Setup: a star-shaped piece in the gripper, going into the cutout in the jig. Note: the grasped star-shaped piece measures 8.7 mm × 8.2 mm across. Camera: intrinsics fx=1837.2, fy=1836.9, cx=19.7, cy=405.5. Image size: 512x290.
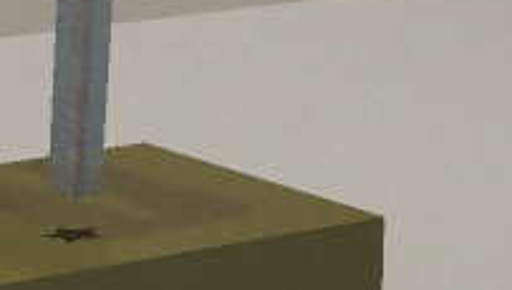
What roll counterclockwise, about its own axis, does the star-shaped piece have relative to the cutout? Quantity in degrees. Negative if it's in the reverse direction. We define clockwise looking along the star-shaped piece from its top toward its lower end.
2.9
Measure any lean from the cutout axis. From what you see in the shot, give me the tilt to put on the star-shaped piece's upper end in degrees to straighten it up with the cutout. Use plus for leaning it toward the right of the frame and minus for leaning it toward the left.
-4.5°
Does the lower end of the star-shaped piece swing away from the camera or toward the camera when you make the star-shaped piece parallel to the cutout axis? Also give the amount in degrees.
Toward, 7.9°
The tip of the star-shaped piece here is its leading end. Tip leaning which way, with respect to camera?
Away from the camera.
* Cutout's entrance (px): (73, 234)
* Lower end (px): (74, 192)
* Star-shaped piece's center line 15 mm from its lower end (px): (79, 104)
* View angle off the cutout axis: 75.7°
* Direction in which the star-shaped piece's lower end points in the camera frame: [-0.04, 0.89, 0.46]
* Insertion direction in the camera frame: [0.04, 0.94, 0.33]
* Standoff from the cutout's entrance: 7.2 mm
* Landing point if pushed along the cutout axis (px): (76, 235)
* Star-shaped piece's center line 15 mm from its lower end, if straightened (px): (72, 100)
